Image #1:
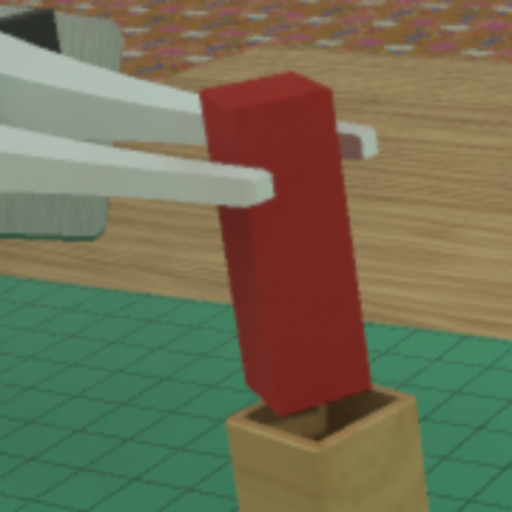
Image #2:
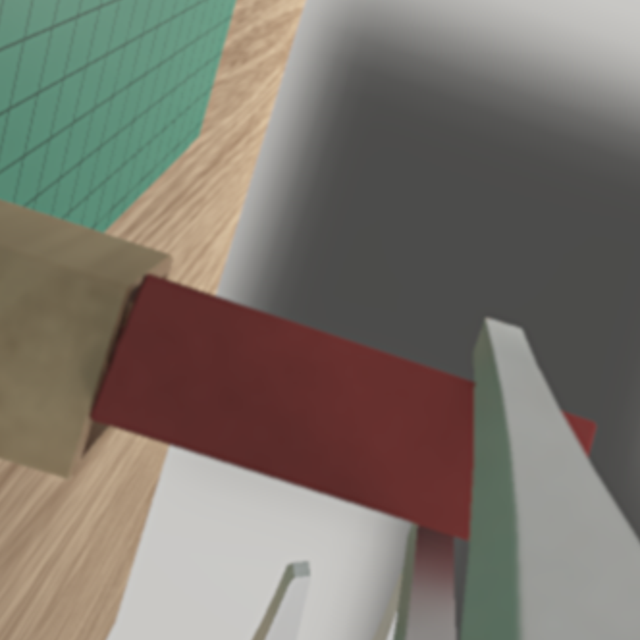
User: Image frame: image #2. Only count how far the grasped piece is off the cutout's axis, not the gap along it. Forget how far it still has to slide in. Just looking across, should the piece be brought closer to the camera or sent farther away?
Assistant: farther away
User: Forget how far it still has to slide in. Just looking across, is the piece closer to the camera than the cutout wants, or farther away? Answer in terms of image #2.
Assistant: closer
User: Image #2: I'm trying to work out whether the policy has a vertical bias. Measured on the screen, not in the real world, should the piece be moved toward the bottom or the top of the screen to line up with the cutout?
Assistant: Bottom
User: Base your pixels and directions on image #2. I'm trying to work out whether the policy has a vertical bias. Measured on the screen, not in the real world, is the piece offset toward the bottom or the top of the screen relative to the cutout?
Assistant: Top
